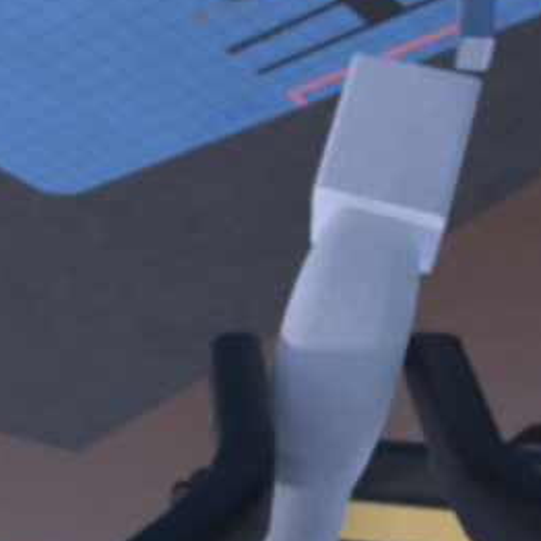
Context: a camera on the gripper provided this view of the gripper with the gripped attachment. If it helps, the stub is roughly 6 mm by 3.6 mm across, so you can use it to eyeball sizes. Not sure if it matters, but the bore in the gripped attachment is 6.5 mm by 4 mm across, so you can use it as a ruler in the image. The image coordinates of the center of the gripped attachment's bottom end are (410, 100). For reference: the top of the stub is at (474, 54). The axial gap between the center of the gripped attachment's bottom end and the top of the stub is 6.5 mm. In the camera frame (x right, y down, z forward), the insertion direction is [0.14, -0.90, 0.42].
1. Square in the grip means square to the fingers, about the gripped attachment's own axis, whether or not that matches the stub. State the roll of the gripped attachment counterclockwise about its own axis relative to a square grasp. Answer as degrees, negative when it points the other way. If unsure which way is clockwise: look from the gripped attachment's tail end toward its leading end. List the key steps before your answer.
Across its leading end, its midline runs from (351, 87) to (472, 113)
Square in the fingers, that would run from (351, 83) to (470, 117)
So it's rolled about 7° counterclockwise
=> 7
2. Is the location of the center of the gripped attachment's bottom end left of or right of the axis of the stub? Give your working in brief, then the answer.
Leading end at (410, 100), stub at (474, 54)
Gap along the axis ≈ 6.5 mm
Pushed straight on, it lands at (413, 51)
Its miss has a component of 61.2 px left
Scale that way ≈ 9.21 px/mm
Offset = 61.2 / 9.21 = 6.6 mm
=> left
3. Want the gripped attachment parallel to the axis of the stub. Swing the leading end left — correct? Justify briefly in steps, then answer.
Leading end at (410, 100)
30 mm back along its center line: (340, 351)
If it were straight, that would be at (397, 354)
The difference has a component of 57.6 px left
At about 10.1 px/mm, that's 57.6 / 10.1 = 5.7 mm
Its tail end leans asin(5.7 / 30) = 11° that way, so its leading end points right
=> yes
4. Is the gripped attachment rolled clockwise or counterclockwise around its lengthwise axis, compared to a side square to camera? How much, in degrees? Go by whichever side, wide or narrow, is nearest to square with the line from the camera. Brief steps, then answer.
Across its leading end, its midline runs from (351, 87) to (472, 113)
Square to the camera, that would run from (351, 85) to (471, 115)
So it's rolled about 2° counterclockwise
=> 2° counterclockwise
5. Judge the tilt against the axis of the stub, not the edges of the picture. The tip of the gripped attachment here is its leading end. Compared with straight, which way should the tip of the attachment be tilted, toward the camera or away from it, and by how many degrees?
Away from the camera, 3°
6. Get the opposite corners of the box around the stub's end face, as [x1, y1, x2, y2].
[454, 37, 495, 70]
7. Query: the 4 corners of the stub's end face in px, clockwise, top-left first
(461, 37), (495, 38), (487, 70), (454, 68)
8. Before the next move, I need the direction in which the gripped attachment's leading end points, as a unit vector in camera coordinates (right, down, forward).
[0.31, -0.90, 0.31]
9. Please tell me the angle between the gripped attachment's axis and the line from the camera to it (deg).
61
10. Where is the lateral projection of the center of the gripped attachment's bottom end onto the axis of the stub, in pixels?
(473, 103)
